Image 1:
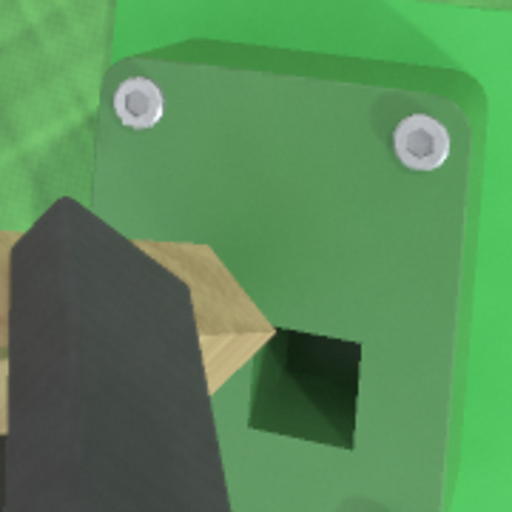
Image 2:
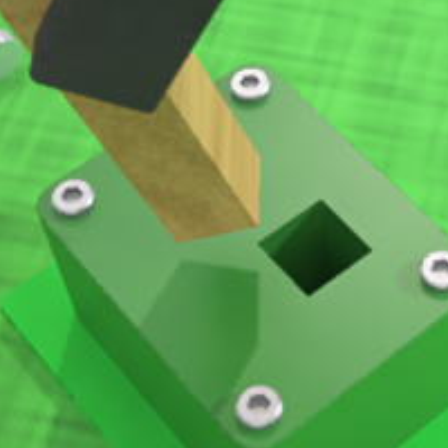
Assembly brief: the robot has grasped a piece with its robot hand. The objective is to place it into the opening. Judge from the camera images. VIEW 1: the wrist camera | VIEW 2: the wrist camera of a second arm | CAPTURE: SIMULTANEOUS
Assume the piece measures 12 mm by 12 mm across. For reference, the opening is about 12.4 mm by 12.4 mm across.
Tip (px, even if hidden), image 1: [207, 323]
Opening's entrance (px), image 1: [304, 385]
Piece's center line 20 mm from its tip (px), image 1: [124, 326]
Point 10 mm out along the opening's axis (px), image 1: [287, 412]
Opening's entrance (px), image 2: [314, 246]
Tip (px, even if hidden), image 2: [221, 202]
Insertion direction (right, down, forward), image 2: [-0.01, 0.58, 0.81]
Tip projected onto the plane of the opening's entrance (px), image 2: [229, 246]
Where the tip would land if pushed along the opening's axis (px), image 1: [230, 299]
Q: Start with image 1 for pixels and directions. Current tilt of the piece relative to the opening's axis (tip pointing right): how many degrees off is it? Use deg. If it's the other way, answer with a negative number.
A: +11
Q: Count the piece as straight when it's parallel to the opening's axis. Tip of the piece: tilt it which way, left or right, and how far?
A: 11° to the left
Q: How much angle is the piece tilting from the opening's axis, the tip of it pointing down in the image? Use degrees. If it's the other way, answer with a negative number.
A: +12
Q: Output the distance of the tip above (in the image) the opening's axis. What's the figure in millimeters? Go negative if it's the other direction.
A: +9.2
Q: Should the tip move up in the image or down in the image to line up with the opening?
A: Down
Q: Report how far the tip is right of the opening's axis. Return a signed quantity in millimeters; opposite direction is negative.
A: -8.7
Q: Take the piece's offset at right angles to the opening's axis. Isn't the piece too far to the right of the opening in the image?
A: No
